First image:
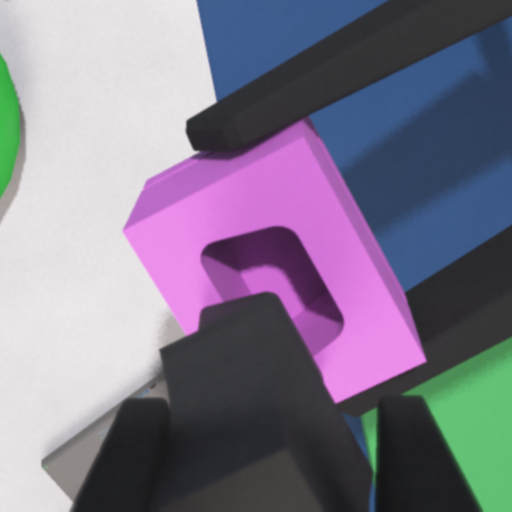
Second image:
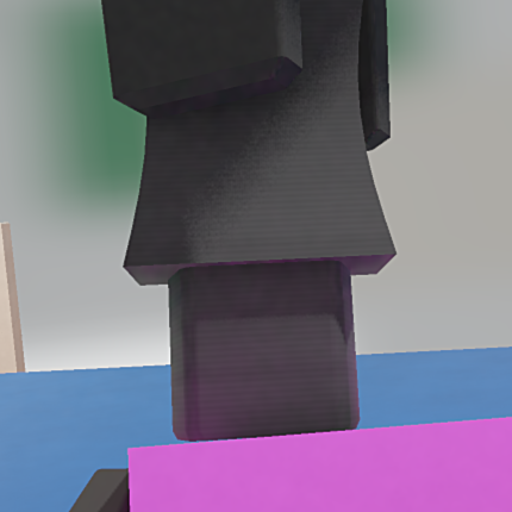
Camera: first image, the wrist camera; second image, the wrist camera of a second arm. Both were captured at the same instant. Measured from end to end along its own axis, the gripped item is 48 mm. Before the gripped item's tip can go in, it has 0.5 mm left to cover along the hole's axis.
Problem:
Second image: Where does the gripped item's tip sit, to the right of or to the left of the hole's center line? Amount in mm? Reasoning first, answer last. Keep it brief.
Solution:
Tip at [268, 435], hole at [332, 434]
Gap along the axis ≈ 0.5 mm
Pushed straight in, it lands at [268, 440]
Its miss has a component of 64.6 px to the left
Scale that way ≈ 10.5 px/mm
Offset = 64.6 / 10.5 = 6.2 mm
Answer: Left, 6.2 mm
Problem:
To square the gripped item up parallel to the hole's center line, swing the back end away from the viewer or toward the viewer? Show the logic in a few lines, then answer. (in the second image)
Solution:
Tip at [268, 435]
30 mm back along its center line: [254, 137]
If it were straight, that would be at [248, 142]
The difference has a component of 4.6 px toward the viewer
At about 3.06 px/mm, that's 4.6 / 3.06 = 1.5 mm
Its back end leans asin(1.5 / 30) = 3° that way, so its tip points away from the viewer
Answer: Away
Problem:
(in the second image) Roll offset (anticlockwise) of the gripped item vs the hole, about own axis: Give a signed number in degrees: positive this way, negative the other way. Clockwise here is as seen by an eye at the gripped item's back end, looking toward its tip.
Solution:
-1
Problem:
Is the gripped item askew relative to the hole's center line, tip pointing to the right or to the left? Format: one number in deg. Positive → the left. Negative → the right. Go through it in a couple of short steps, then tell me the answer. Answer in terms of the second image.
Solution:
Tip at [268, 435]
30 mm back along its center line: [254, 137]
If it were straight, that would be at [248, 142]
The difference has a component of 6.3 px to the right
At about 9.66 px/mm, that's 6.3 / 9.66 = 0.7 mm
Its back end leans asin(0.7 / 30) = 1° that way, so its tip points to the left
Answer: 1
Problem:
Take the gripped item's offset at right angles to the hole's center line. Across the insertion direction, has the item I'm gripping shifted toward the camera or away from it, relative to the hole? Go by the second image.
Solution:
It has shifted away from the camera.
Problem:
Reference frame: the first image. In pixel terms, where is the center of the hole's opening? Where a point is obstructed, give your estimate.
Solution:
[276, 297]
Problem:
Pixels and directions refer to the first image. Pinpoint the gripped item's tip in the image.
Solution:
[265, 350]
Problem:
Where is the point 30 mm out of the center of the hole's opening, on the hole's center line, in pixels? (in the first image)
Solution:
[275, 423]
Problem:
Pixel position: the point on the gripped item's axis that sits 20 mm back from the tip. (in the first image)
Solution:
[269, 428]
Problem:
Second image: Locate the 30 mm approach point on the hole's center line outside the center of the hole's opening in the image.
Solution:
[307, 128]
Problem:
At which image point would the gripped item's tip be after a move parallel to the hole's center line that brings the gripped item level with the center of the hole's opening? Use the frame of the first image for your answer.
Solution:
[265, 348]
